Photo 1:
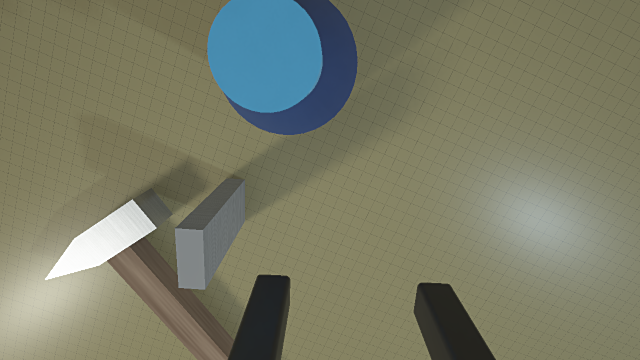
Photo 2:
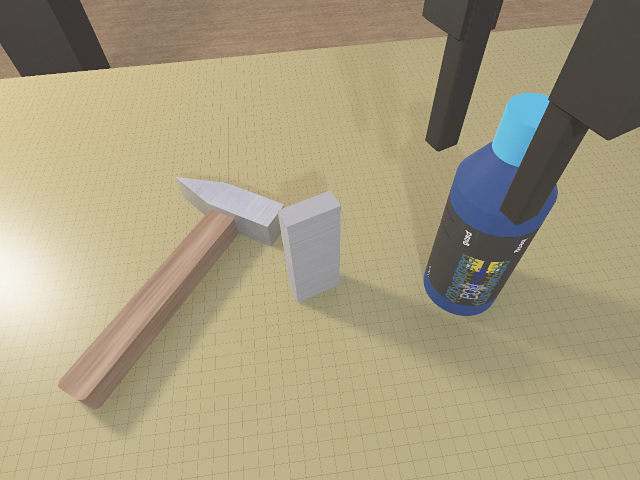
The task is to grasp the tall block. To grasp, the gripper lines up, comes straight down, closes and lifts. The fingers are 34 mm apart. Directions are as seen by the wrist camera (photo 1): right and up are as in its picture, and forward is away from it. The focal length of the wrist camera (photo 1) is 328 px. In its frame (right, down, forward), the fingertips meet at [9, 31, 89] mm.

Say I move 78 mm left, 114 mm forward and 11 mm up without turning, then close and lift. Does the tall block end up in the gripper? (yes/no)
yes

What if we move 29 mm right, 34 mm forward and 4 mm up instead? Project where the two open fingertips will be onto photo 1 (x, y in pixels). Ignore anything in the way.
[374, 249] and [464, 254]

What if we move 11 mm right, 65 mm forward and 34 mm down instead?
[326, 316] and [398, 319]

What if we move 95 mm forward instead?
[305, 234] and [365, 237]
